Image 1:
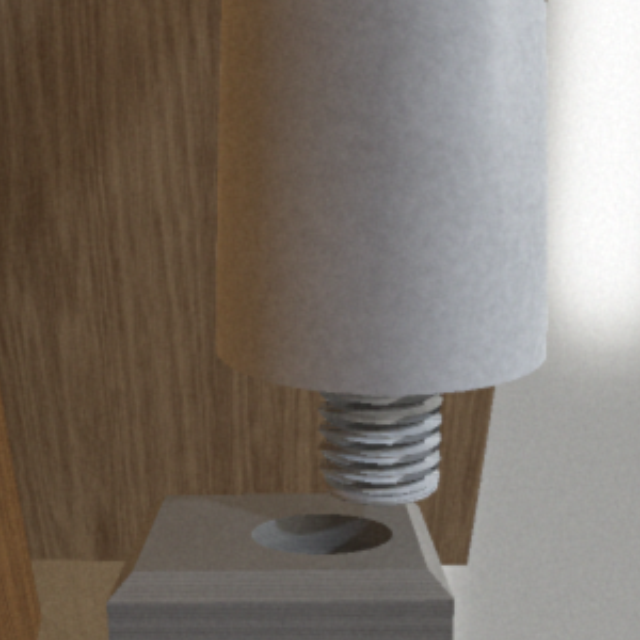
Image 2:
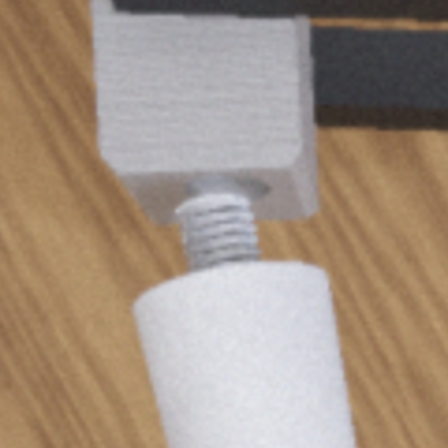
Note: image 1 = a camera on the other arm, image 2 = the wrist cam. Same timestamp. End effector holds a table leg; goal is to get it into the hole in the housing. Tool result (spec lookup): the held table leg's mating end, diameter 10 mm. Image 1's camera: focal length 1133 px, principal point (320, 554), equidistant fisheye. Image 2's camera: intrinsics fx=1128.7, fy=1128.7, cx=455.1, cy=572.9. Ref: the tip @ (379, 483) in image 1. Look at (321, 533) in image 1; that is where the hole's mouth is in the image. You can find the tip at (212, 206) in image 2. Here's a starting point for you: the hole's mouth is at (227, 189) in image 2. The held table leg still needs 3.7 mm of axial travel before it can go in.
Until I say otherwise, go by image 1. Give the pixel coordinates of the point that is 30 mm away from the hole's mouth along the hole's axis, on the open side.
(320, 155)
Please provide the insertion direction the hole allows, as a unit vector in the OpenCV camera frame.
[0.00, 0.95, 0.30]
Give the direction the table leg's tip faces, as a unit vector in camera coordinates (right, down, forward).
[0.01, 0.90, 0.45]
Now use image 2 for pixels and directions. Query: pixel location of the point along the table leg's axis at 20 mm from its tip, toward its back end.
(244, 355)
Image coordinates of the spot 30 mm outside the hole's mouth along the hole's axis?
(239, 410)
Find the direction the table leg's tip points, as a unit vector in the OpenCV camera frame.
[-0.21, -0.98, -0.01]
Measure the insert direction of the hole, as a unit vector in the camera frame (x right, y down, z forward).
[-0.05, -1.00, -0.01]
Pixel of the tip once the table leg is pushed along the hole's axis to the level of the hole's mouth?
(211, 178)
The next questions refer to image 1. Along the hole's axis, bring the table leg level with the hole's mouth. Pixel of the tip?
(378, 527)
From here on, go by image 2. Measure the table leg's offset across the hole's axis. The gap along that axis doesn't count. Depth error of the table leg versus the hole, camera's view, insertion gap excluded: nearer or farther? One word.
nearer
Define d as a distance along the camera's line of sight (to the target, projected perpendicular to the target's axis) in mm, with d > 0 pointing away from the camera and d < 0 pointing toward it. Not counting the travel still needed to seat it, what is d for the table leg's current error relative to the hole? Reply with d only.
-4.4
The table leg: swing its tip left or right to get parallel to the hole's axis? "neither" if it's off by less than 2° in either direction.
Right
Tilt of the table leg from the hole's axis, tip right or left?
Left
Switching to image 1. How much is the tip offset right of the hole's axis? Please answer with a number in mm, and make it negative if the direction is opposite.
4.6
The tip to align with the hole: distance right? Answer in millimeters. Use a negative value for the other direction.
-4.6
